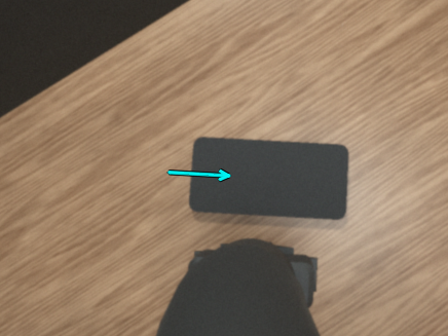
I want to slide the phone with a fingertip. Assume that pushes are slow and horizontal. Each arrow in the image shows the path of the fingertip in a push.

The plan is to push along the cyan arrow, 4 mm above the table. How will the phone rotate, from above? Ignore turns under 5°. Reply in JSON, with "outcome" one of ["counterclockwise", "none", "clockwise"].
{"outcome": "none"}

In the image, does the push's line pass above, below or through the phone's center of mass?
Through it

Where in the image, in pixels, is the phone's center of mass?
(269, 177)

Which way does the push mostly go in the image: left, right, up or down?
right

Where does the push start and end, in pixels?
From (169, 172) to (228, 175)
